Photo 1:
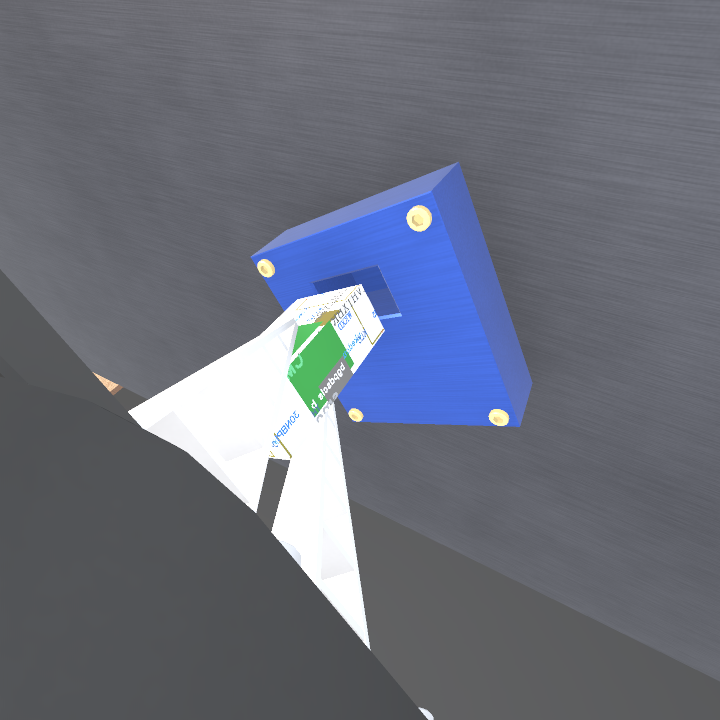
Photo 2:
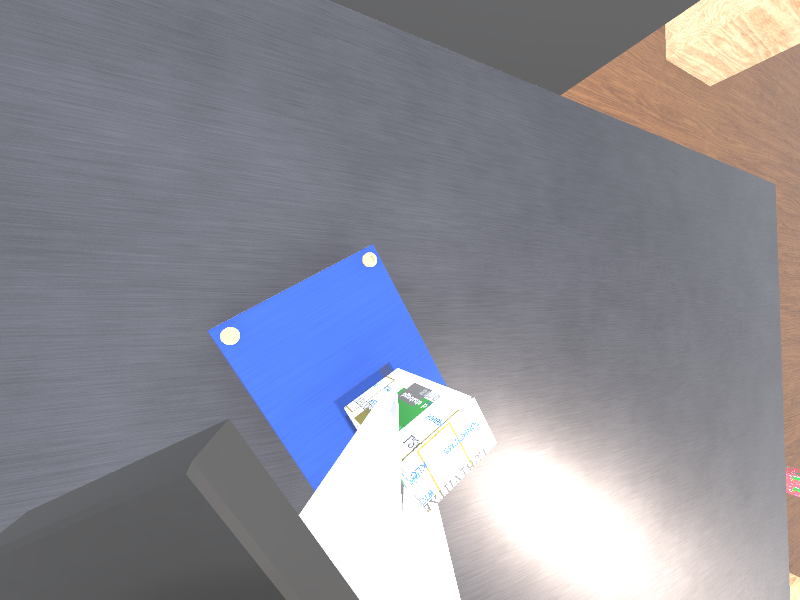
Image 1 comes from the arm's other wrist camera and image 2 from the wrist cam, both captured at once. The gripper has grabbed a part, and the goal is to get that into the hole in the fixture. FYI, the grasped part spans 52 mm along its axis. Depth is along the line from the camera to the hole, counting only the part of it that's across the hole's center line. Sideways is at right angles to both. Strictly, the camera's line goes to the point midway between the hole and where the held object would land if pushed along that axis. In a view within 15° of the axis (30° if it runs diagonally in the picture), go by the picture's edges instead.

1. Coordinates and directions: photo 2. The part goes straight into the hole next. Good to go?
Yes. It's lined up and straight, so slide it straight in.
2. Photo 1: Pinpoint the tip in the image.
[339, 314]
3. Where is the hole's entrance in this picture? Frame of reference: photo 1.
[353, 298]
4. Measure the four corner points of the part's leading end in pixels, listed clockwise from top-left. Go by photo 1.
[297, 299], [361, 284], [384, 330], [321, 339]
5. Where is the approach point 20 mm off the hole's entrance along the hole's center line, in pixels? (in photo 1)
[323, 333]
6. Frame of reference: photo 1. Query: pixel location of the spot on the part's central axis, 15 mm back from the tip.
[315, 342]
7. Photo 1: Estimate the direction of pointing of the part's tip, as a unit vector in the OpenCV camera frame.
[0.46, -0.62, 0.64]
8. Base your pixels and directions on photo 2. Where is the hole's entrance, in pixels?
[372, 397]
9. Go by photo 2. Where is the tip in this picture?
[381, 403]
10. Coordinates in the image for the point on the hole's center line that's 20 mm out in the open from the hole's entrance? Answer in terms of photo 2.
[390, 410]
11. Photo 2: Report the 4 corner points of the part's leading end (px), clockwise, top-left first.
[343, 407], [397, 367], [415, 399], [363, 440]
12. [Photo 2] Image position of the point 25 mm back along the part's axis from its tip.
[408, 421]
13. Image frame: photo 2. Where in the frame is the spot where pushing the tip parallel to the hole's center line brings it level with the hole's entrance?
[373, 397]
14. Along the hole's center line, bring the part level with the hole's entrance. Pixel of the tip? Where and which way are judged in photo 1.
[353, 298]
